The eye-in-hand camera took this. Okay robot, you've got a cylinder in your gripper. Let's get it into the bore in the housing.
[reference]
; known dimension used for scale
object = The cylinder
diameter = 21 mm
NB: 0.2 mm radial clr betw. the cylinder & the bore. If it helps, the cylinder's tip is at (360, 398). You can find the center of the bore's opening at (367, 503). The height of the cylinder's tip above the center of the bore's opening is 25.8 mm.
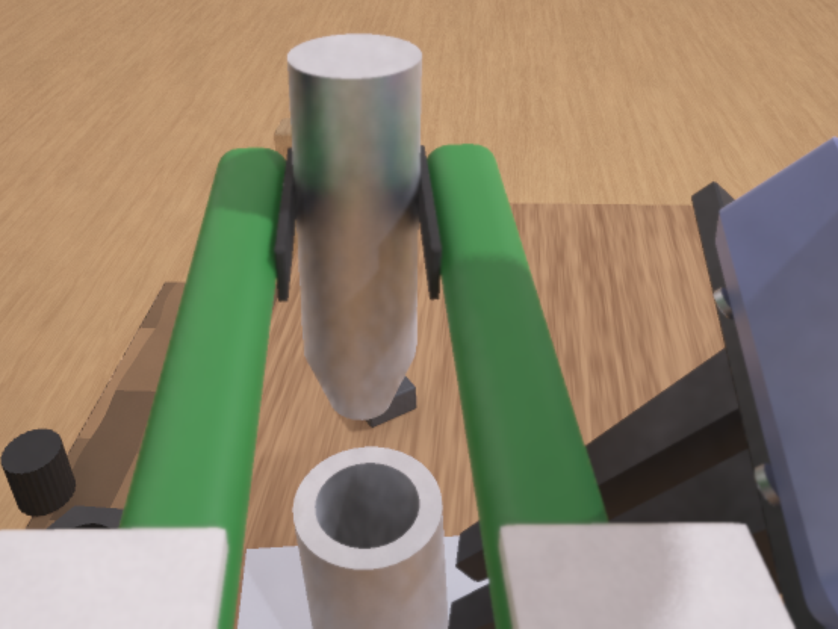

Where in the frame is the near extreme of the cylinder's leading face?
(363, 419)
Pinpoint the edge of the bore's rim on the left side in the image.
(315, 509)
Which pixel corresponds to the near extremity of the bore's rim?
(371, 548)
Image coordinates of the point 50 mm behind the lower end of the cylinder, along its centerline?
(356, 167)
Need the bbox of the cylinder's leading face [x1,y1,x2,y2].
[330, 377, 391, 419]
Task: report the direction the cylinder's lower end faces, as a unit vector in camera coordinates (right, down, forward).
[0.02, 0.89, 0.46]
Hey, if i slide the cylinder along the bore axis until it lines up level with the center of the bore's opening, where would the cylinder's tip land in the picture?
(370, 491)
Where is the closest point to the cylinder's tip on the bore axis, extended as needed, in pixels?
(356, 409)
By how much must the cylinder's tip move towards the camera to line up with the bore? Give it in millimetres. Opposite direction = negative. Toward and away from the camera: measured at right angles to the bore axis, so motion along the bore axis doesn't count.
2.9
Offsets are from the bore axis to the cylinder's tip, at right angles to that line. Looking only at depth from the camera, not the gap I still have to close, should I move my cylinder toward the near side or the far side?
Toward the near side.
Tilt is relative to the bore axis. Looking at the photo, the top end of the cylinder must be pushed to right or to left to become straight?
left
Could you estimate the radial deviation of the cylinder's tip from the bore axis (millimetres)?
3.1 mm
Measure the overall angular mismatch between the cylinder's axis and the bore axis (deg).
4°
